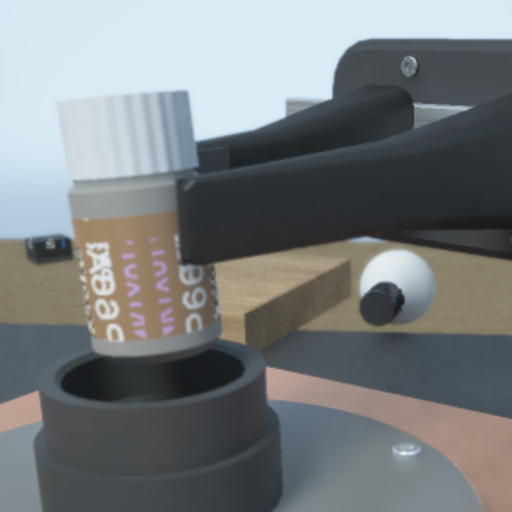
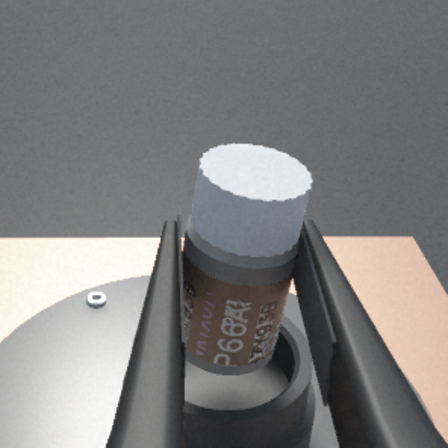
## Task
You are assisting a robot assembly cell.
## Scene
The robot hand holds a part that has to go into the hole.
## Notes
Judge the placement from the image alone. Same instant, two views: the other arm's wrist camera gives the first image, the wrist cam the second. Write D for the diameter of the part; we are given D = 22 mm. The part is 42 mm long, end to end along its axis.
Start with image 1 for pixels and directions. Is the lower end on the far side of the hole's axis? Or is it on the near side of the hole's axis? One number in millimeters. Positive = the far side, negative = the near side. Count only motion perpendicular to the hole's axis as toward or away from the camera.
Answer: 0

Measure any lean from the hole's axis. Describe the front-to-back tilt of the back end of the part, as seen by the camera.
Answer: Leaning away from the camera

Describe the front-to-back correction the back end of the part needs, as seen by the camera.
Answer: Leaning toward the camera
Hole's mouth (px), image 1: (153, 368)
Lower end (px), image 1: (160, 349)
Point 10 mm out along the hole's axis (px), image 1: (148, 312)
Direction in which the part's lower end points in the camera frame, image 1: [0.09, 0.96, 0.26]
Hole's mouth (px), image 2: (221, 350)
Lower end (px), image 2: (220, 343)
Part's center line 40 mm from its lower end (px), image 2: (253, 180)
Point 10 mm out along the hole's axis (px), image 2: (225, 314)
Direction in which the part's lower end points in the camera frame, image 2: [-0.12, 0.87, 0.48]
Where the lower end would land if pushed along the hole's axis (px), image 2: (219, 355)
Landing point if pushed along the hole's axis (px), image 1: (161, 366)
